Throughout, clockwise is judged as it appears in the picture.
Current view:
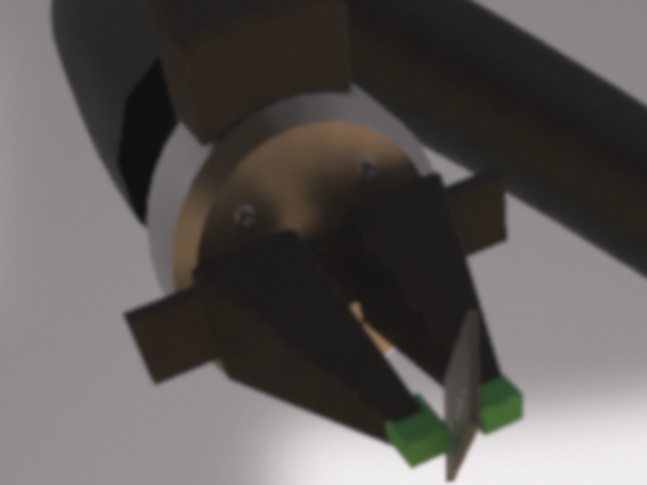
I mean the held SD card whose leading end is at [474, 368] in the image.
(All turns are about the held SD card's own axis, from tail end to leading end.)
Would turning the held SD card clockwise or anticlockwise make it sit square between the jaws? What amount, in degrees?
Anticlockwise, 27°
